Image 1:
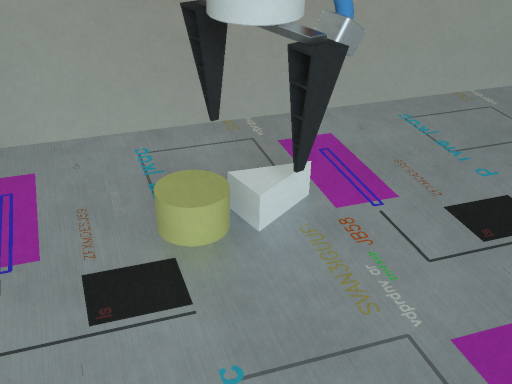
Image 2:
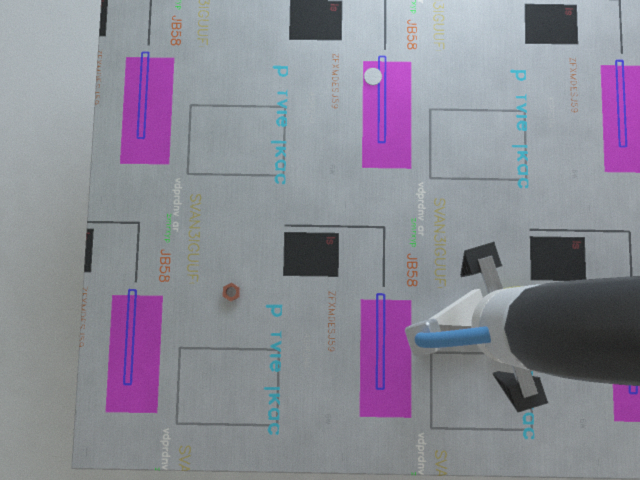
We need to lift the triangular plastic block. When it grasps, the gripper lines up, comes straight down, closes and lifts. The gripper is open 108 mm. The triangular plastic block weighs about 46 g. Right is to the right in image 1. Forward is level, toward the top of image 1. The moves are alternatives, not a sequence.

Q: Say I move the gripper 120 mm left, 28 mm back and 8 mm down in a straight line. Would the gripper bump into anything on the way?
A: No.

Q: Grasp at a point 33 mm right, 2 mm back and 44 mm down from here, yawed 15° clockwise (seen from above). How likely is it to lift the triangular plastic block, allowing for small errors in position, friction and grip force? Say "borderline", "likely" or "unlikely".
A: likely

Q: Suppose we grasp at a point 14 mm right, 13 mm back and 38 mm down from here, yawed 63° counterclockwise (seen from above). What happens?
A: A finger hits the plastic cylinder on the way in.

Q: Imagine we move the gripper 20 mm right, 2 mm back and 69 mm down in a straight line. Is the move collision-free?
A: No

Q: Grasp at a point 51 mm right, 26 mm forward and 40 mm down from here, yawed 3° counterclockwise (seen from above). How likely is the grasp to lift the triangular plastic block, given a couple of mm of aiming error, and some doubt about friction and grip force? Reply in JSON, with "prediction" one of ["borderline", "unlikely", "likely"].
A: {"prediction": "borderline"}
